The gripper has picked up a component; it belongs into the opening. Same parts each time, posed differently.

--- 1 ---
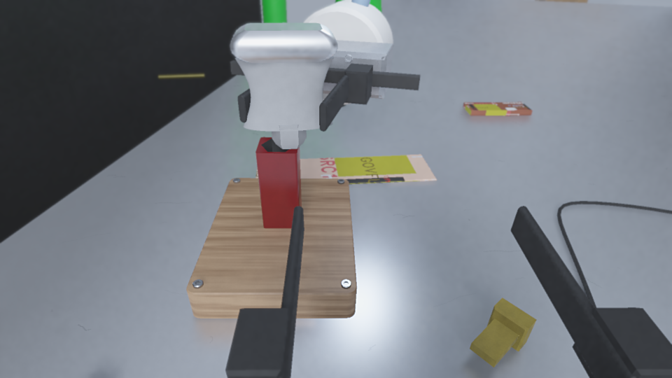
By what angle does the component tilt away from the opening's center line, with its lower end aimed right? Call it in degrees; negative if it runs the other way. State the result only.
0

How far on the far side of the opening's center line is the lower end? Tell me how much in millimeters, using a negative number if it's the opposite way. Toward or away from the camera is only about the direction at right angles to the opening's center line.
-1

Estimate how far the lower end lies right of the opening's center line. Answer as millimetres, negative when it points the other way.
+6
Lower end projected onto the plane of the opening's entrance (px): [289, 145]
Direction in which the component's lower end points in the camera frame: [-0.02, 0.84, 0.54]

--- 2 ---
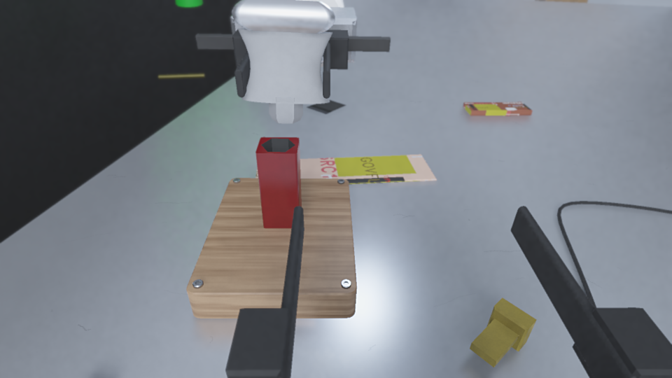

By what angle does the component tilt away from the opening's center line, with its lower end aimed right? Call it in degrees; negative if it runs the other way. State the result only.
-3

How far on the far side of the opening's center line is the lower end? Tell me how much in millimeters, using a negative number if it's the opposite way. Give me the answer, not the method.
+8

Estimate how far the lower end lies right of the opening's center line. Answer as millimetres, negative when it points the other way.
+5
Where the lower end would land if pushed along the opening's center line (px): [287, 137]
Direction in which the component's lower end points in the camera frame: [-0.05, 0.90, 0.43]

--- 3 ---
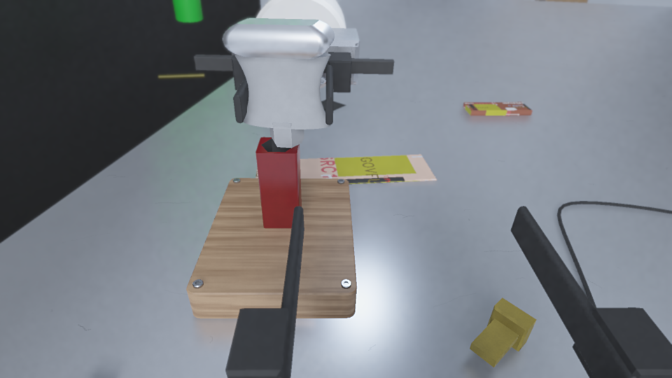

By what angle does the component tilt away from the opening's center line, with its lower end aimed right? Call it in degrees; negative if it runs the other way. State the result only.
+1

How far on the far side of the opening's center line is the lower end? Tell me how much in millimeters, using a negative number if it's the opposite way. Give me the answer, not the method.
-4

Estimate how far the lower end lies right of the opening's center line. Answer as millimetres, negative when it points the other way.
+5
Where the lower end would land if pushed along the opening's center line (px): [287, 148]
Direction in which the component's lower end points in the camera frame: [0.00, 0.86, 0.52]
